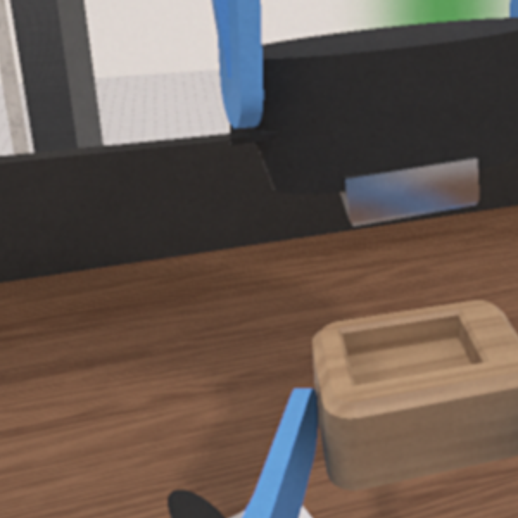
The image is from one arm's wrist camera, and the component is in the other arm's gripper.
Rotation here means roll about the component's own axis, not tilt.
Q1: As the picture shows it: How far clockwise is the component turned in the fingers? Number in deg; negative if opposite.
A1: 14

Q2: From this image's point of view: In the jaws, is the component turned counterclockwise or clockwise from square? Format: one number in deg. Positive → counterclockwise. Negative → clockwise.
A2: -14

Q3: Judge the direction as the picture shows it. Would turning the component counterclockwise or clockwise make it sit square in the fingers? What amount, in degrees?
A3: Counterclockwise, 14°
